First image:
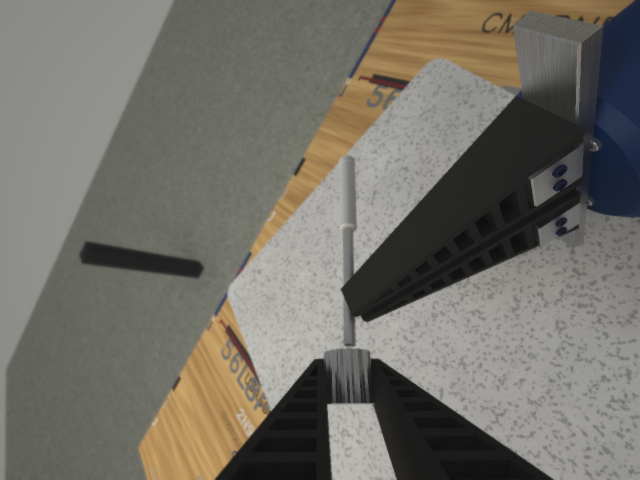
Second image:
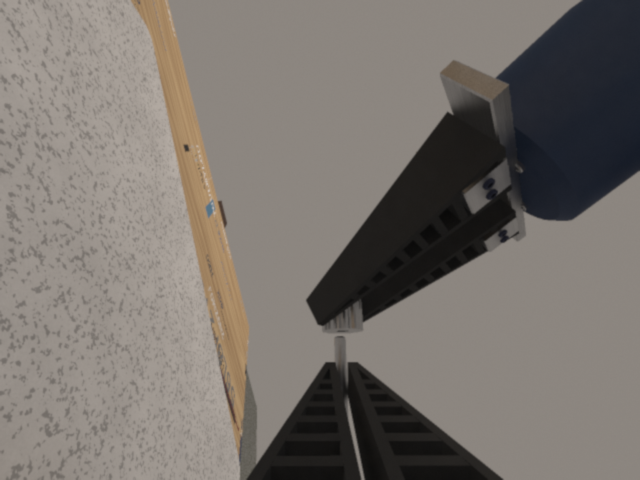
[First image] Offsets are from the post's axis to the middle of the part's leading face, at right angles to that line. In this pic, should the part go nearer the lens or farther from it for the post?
Farther
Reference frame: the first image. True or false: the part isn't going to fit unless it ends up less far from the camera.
False
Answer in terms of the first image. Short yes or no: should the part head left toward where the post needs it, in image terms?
No
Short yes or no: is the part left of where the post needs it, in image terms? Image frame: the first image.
Yes
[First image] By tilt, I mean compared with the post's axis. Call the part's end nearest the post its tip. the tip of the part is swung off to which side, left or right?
left
